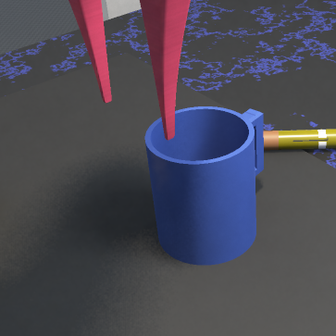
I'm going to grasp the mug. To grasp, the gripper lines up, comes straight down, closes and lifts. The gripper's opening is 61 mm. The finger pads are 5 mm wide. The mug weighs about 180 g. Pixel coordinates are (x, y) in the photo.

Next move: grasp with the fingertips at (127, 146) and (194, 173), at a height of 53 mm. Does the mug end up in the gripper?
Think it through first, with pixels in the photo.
Way in: clear.
The fingers overlap it by 29 mm from their tips.
Width at the pads: 4 mm
Once gripped, the pads press on it about 5° from head-on.
Weight: about 180 g
Center of mass: (209, 186), 35 mm horizontally from the middle of where it's gripped
The pads can hold that.
Answer: Yes
